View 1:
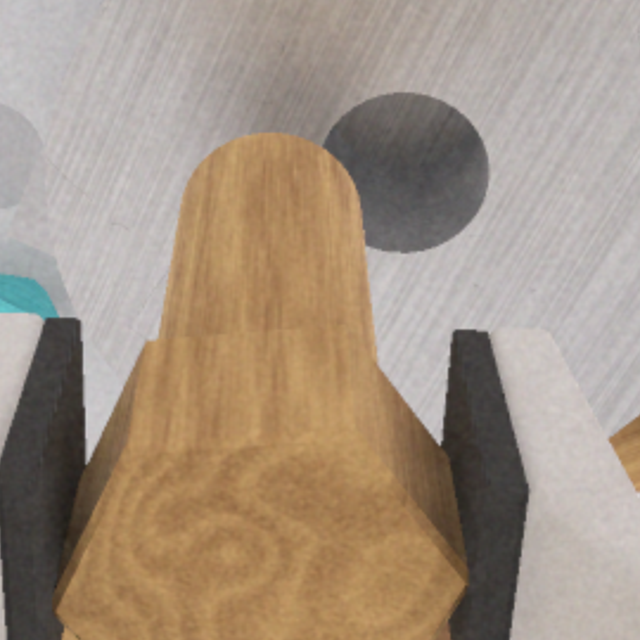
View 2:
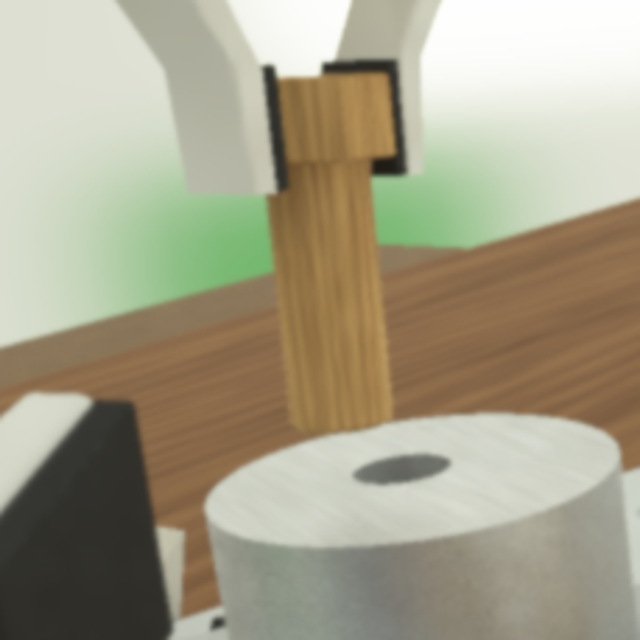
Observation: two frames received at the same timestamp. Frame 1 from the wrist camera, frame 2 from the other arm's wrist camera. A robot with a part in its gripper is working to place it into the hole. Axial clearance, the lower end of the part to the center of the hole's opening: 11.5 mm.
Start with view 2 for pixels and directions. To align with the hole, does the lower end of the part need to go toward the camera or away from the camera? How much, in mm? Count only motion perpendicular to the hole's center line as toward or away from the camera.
away, 8 mm
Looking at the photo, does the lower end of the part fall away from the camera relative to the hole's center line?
no
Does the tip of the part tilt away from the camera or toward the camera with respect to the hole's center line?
toward
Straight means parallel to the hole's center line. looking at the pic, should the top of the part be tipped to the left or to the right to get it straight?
left
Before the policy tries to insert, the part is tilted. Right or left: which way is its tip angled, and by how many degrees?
Left, 3 degrees
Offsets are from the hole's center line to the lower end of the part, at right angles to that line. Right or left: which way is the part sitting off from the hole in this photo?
left
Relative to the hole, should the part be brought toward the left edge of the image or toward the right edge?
It should be brought toward the right edge.
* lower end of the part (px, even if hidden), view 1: [270, 213]
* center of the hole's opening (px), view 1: [402, 174]
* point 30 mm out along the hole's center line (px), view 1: [401, 314]
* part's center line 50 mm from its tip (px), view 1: [261, 536]
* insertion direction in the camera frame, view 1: [0.08, -0.47, 0.88]
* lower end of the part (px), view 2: [342, 424]
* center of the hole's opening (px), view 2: [402, 469]
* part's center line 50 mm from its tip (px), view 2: [311, 115]
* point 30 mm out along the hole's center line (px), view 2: [377, 298]
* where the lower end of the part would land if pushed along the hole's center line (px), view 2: [352, 491]
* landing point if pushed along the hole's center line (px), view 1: [280, 167]
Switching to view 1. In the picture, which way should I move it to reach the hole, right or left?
right
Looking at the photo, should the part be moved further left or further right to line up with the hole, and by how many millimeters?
Further right, 12 mm
